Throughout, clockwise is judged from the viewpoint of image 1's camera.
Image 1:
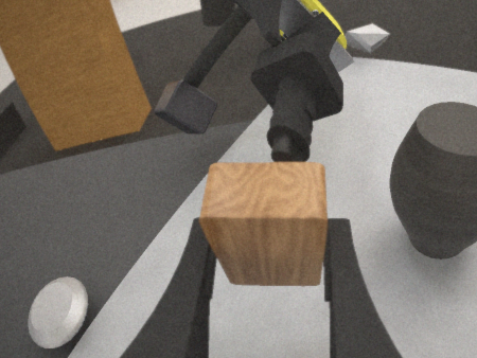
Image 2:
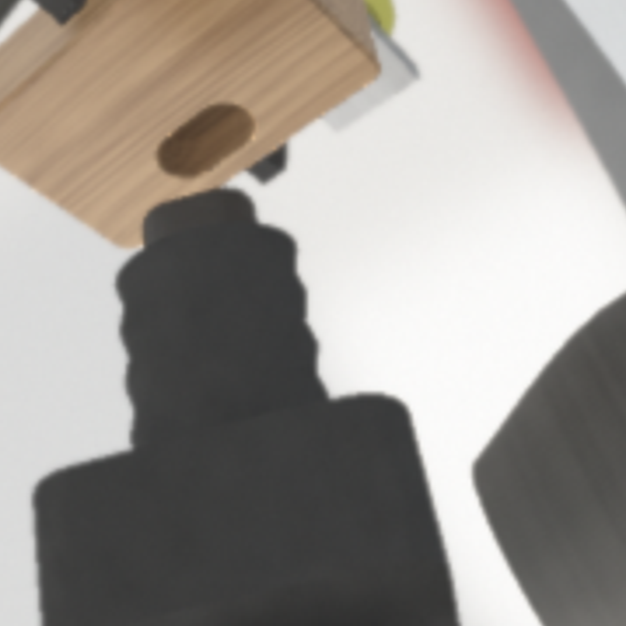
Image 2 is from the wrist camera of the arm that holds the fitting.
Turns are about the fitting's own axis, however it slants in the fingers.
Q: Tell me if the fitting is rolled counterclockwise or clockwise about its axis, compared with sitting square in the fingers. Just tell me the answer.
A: Clockwise
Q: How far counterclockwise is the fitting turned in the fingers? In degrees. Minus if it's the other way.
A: -9
